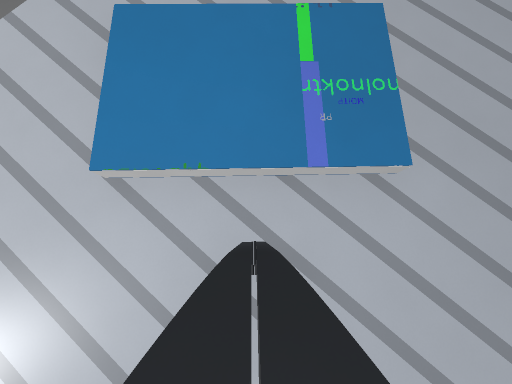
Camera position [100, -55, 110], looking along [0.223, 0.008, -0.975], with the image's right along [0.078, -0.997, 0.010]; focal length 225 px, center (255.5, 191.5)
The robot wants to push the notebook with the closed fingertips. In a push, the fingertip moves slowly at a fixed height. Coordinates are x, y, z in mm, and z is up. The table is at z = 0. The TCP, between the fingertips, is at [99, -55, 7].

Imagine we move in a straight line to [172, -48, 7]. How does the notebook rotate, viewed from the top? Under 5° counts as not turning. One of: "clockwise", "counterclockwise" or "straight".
straight

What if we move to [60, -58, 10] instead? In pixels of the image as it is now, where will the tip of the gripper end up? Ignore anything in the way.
[251, 347]

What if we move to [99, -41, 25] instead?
[214, 243]

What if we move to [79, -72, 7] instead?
[289, 297]

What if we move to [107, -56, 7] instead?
[256, 227]
